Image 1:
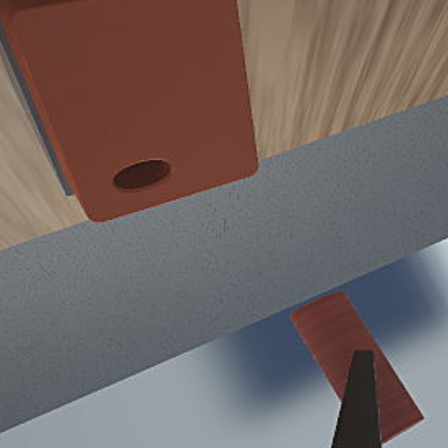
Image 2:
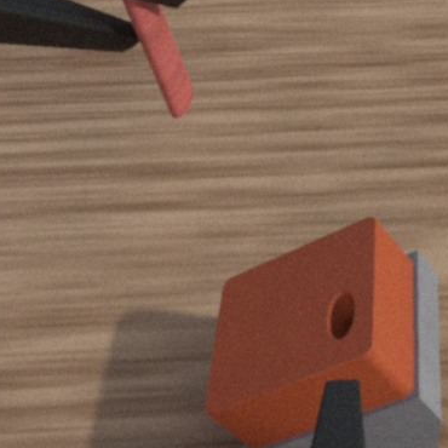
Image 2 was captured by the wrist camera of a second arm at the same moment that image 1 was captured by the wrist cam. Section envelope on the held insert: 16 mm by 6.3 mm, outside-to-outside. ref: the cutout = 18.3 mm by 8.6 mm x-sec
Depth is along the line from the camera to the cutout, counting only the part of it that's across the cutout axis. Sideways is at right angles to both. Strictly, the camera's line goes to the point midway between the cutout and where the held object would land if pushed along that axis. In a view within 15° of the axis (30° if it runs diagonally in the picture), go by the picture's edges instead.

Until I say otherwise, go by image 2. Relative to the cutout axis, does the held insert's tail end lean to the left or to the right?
Right
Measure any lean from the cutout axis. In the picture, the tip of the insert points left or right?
left
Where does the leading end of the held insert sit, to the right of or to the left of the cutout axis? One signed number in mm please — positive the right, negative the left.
8.9
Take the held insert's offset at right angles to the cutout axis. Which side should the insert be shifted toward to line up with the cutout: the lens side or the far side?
the lens side
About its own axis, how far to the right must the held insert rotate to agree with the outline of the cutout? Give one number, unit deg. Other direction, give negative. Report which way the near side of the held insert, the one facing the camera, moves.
0
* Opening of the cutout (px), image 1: [143, 175]
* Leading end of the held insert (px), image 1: [317, 303]
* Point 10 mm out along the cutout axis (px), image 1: [155, 191]
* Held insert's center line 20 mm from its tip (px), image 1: [357, 369]
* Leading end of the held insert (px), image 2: [181, 99]
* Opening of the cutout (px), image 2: [341, 314]
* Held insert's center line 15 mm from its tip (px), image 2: [162, 52]
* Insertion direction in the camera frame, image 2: [0.53, 0.54, 0.65]
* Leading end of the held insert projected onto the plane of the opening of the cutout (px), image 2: [341, 273]
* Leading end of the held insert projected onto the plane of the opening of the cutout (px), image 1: [196, 158]
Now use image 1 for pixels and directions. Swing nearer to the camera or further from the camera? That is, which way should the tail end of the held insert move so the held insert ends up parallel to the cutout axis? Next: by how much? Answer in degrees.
19° nearer
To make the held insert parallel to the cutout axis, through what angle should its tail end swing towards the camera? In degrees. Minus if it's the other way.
19
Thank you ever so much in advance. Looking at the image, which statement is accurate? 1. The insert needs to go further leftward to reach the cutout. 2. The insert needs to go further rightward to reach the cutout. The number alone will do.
1
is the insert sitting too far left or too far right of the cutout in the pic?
too far right
